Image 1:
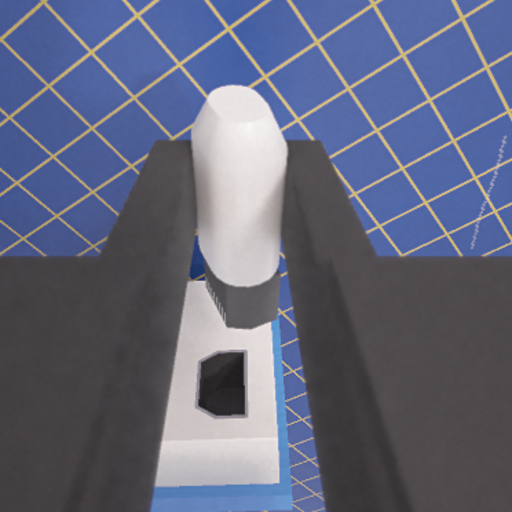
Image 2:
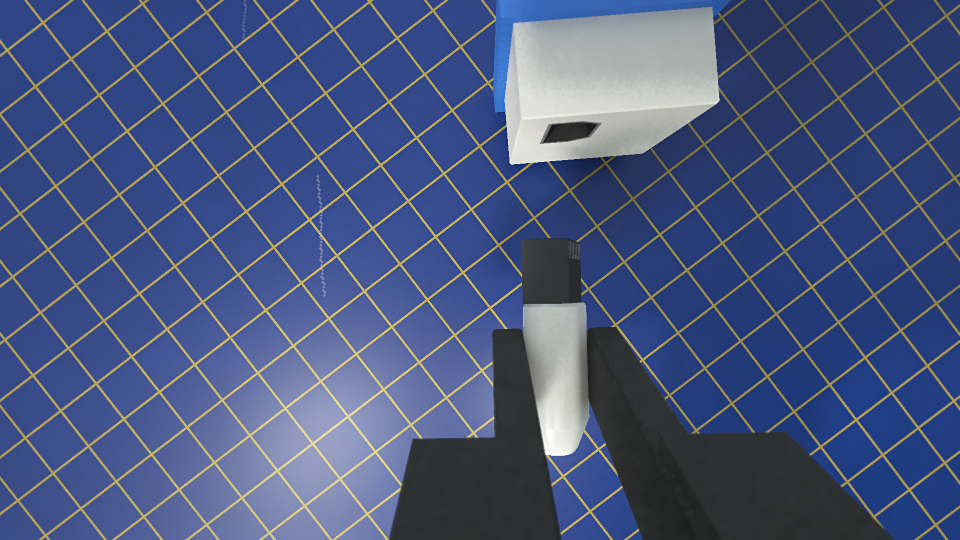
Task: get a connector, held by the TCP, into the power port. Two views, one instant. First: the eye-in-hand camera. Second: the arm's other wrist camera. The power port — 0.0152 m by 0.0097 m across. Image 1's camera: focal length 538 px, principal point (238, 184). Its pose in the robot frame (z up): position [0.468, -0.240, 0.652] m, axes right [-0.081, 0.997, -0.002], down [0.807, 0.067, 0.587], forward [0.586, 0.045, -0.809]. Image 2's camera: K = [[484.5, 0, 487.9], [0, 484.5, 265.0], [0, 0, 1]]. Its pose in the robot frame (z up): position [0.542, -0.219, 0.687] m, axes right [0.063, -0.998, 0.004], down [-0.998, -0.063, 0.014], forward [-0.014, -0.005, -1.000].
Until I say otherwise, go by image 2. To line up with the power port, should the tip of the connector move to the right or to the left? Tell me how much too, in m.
right, 0.0053 m

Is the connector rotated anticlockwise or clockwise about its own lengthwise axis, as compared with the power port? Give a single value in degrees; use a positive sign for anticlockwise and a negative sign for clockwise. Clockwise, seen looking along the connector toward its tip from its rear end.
+25

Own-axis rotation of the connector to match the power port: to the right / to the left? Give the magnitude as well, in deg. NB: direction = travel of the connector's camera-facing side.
right, 25°

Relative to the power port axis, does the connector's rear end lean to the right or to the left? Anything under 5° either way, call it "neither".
neither

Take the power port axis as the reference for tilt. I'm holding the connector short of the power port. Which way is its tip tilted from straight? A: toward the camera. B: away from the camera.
B

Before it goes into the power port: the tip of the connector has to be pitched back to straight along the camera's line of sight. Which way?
Toward the lens

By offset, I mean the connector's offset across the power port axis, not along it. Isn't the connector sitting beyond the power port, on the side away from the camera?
Yes

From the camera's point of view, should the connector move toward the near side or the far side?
Toward the near side.
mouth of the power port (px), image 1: (222, 382)
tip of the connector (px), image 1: (238, 299)
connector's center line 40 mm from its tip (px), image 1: (238, 127)
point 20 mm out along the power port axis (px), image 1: (213, 321)
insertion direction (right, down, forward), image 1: [0.07, 0.81, 0.59]
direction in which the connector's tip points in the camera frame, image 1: [0.00, 0.76, 0.65]
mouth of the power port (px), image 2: (569, 132)
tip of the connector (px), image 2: (553, 241)
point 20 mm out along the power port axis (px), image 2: (577, 226)
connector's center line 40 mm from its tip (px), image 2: (558, 428)
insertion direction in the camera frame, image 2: [-0.08, -1.00, -0.01]
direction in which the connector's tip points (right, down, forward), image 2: [-0.02, -1.00, 0.06]
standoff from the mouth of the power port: 0.0226 m
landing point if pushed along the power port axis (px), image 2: (544, 137)
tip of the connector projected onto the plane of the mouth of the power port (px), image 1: (245, 370)
